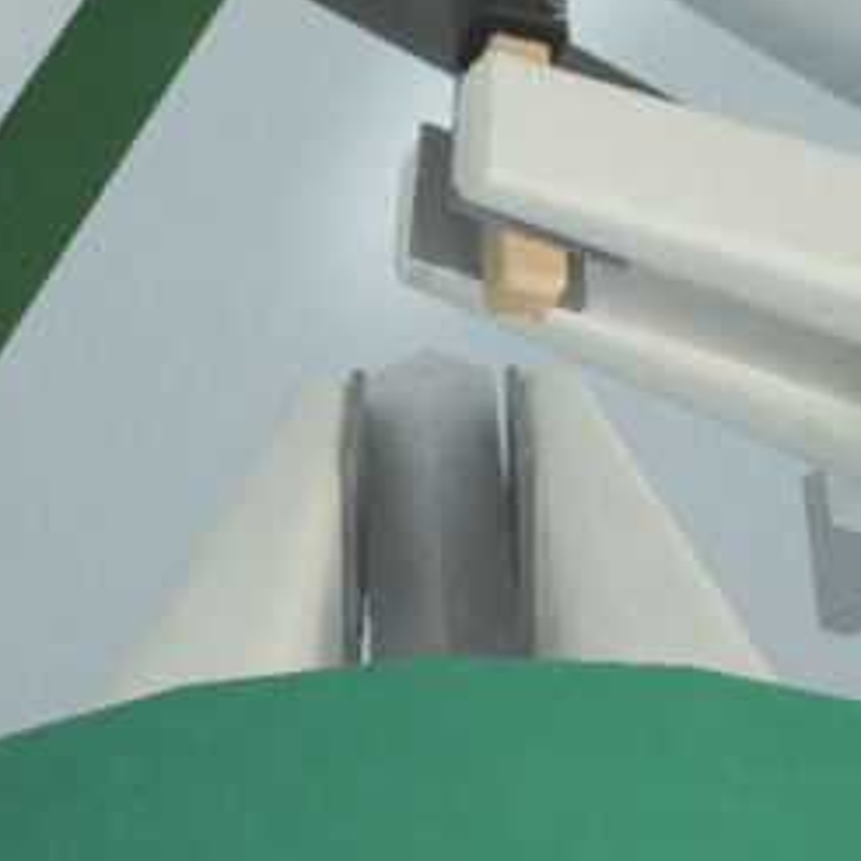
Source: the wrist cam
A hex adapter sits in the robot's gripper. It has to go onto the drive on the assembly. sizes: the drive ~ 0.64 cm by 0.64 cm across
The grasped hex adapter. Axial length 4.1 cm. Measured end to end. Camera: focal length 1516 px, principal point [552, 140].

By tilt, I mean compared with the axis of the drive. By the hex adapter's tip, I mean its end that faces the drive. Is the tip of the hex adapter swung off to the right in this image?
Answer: No.

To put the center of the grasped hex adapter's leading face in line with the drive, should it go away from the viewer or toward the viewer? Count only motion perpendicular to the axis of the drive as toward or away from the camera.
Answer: away

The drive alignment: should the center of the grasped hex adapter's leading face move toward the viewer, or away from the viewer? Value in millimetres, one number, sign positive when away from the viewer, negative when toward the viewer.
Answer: 2.3

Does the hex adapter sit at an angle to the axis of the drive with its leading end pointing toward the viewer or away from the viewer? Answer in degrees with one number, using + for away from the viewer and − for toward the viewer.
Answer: 8

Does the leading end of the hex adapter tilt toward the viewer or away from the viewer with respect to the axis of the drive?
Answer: away

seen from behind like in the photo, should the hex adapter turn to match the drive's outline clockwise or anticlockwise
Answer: clockwise
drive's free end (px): [525, 304]
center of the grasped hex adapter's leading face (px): [429, 395]
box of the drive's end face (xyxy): [490, 284, 562, 324]
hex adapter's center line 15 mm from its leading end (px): [437, 540]
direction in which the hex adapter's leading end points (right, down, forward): [-0.11, -0.64, 0.76]
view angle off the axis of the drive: 55°
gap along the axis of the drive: 10.8 mm
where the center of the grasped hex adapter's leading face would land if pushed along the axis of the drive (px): [428, 294]
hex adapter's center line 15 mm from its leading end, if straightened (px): [430, 555]
